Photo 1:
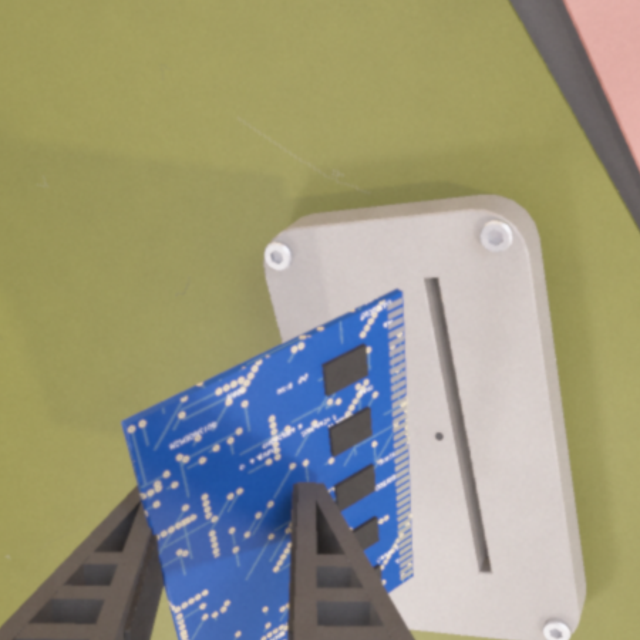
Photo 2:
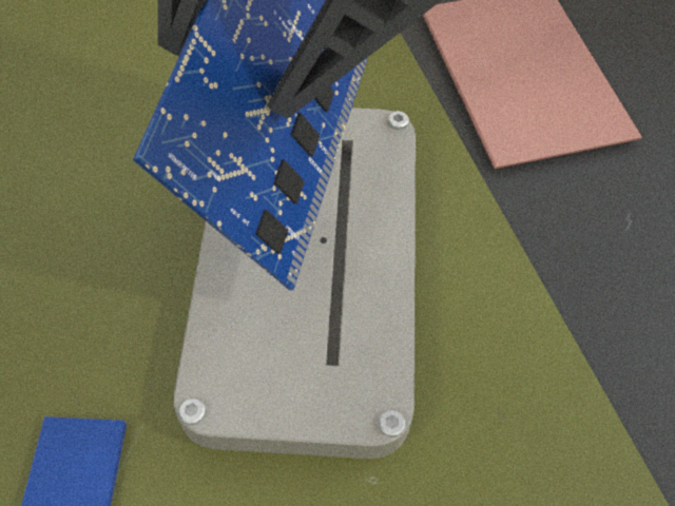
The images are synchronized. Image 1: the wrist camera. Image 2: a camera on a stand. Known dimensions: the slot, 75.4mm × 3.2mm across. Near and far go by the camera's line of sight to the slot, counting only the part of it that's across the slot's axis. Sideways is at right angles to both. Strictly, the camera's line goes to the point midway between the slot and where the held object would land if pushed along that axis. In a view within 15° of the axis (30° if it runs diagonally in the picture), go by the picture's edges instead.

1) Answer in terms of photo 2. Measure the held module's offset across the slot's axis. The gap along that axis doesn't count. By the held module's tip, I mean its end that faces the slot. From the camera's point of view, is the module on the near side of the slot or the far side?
The far side.
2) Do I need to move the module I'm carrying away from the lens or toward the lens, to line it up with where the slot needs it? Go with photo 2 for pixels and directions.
I need to move it toward the lens.
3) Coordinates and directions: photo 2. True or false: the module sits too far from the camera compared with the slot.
True
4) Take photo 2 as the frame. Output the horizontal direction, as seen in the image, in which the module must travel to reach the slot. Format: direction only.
right
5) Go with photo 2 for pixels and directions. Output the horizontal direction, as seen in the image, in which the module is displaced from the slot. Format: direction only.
left
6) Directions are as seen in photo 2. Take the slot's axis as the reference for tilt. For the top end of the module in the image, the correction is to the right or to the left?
right
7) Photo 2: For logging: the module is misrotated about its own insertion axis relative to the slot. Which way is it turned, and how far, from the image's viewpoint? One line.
clockwise 14 degrees
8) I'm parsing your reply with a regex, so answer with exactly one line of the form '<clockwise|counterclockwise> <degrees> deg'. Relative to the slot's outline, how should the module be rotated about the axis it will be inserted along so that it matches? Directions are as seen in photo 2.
counterclockwise 14 deg
